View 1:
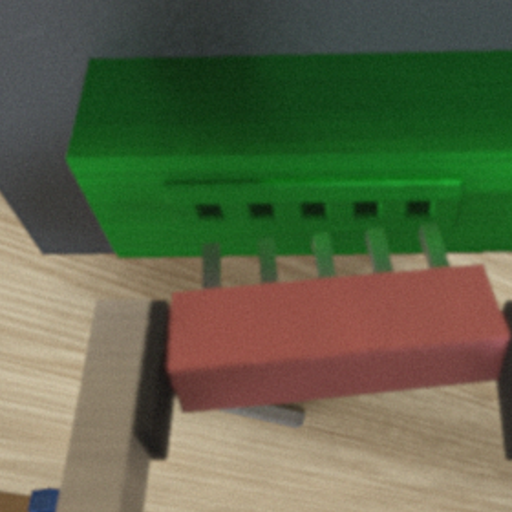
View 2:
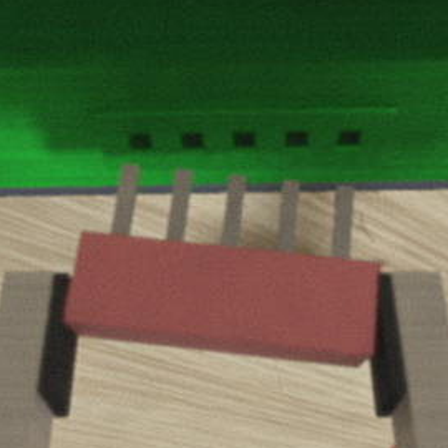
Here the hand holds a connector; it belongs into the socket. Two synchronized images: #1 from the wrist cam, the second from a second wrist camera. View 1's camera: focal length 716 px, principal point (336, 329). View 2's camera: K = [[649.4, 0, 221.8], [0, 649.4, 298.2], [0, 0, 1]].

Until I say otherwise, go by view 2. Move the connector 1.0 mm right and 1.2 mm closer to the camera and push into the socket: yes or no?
No. Swing the connector's tail end 7 degrees right and 13 degrees closer to the camera, pivoting on its leading end. Then make that move, and guide it straight in.
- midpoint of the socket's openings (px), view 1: (314, 211)
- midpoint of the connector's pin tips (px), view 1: (320, 239)
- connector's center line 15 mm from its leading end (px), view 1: (332, 314)
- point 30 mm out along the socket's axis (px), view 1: (311, 392)
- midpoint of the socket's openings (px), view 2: (243, 142)
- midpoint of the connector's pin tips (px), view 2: (237, 179)
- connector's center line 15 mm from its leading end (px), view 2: (225, 273)
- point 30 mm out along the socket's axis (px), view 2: (247, 317)
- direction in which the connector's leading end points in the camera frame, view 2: [0.12, -0.95, 0.28]
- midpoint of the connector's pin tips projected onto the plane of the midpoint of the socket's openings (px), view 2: (237, 147)
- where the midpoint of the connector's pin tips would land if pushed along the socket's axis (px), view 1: (321, 206)
